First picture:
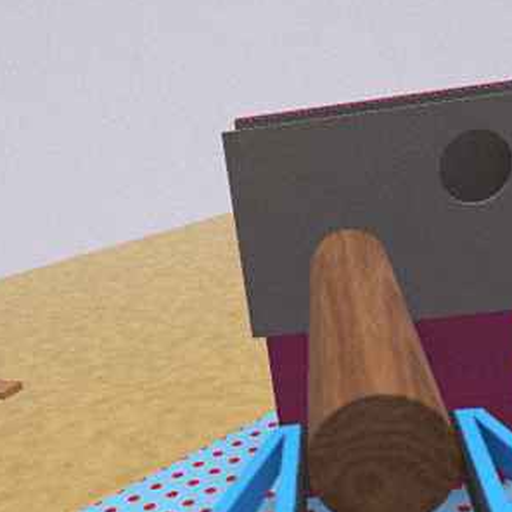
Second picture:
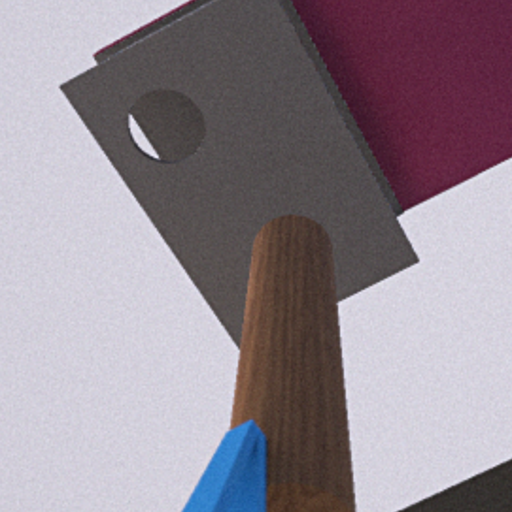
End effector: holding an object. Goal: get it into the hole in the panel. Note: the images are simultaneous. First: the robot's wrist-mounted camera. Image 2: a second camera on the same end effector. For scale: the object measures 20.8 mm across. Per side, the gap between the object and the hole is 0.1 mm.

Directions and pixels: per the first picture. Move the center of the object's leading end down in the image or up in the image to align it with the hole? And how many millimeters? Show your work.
Tip at [349, 268], hole at [476, 167]
Gap along the axis ≈ 27.6 mm
Pushed straight in, it lands at [345, 245]
Its miss has a component of 79.5 px down in the image
Scale that way ≈ 3.46 px/mm
Offset = 79.5 / 3.46 = 23.0 mm
Final answer: Up, 23.0 mm
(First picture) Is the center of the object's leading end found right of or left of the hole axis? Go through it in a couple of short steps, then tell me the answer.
Tip at [349, 268], hole at [476, 167]
Gap along the axis ≈ 27.6 mm
Pushed straight in, it lands at [345, 245]
Its miss has a component of 125.6 px left
Scale that way ≈ 3.46 px/mm
Offset = 125.6 / 3.46 = 36.3 mm
Final answer: Left
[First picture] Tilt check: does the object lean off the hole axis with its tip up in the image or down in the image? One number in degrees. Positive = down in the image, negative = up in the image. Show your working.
Tip at [349, 268]
50 mm back along its center line: [359, 329]
If it were straight, that would be at [359, 329]
The difference has a component of 0.0 px up in the image
At about 4.64 px/mm, that's 0.0 / 4.64 = 0.0 mm
Its tail end leans asin(0.0 / 50) = 0° that way
Final answer: 0
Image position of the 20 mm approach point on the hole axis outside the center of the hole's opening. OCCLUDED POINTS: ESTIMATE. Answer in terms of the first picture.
[491, 177]
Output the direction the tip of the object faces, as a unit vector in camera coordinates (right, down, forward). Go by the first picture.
[0.05, -0.36, 0.93]
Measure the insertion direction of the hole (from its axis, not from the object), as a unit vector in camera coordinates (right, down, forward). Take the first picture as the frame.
[0.05, -0.36, 0.93]
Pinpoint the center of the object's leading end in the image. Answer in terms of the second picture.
[292, 251]
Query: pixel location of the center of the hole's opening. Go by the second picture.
[166, 127]
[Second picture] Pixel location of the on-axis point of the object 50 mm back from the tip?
[291, 346]
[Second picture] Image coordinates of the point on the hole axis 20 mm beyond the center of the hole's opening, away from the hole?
[155, 147]
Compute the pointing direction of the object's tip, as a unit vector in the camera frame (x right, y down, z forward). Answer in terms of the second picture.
[-0.10, -0.40, 0.91]
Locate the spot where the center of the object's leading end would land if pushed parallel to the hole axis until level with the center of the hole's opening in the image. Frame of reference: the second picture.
[293, 214]
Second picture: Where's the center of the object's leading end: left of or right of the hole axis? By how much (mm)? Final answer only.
Right, 39.7 mm
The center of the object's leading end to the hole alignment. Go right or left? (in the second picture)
Left
